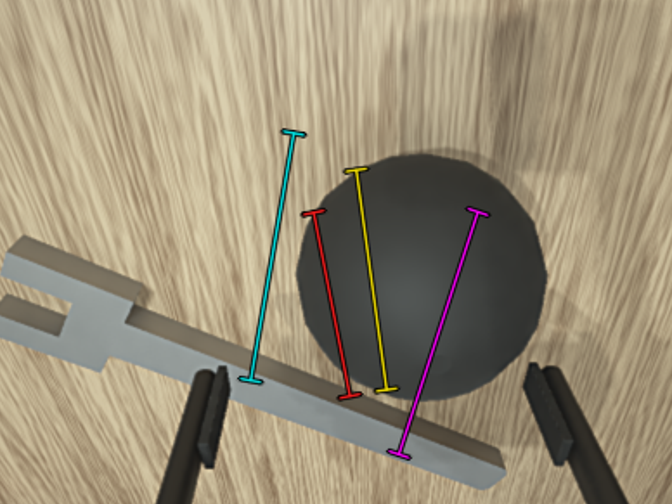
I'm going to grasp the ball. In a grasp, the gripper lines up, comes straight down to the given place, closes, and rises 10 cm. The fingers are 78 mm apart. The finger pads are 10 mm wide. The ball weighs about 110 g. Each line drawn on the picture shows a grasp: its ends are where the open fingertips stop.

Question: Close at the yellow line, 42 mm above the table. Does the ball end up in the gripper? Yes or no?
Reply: Yes
